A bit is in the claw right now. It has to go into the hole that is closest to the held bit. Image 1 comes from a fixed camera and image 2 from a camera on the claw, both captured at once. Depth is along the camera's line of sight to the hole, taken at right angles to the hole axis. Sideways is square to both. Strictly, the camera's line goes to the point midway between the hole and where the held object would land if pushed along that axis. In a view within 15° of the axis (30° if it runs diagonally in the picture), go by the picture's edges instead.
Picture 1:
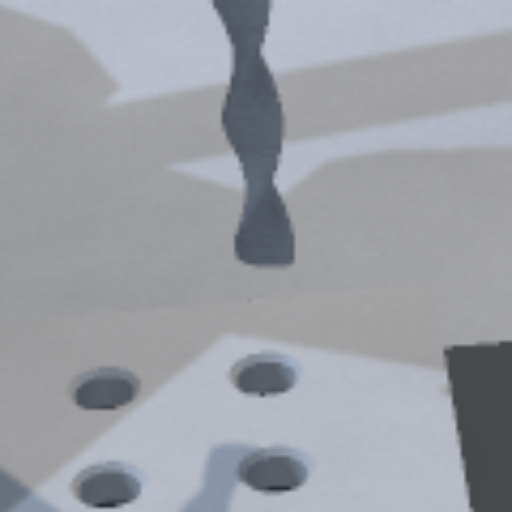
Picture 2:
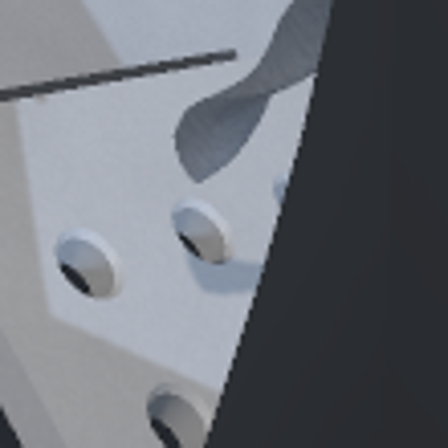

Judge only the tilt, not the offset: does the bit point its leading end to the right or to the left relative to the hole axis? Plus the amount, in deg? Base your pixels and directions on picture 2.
left, 1 degree
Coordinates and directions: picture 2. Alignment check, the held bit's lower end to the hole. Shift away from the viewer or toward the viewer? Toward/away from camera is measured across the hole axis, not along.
toward
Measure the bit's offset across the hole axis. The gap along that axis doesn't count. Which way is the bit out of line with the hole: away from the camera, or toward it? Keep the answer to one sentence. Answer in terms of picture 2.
It is out of line away from the camera.
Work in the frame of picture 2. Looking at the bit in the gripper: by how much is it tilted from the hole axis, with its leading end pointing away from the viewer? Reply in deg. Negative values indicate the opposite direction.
-1
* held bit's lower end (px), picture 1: (265, 259)
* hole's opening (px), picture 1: (265, 373)
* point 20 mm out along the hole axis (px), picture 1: (251, 199)
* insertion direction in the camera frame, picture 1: [0.09, 0.84, 0.53]
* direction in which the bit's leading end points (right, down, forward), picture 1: [0.10, 0.83, 0.54]
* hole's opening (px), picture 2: (90, 263)
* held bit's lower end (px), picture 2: (188, 155)
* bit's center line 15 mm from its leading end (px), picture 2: (295, 47)
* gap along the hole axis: 14.1 mm
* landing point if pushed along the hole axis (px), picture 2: (96, 251)
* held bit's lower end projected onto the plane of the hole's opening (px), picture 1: (276, 381)
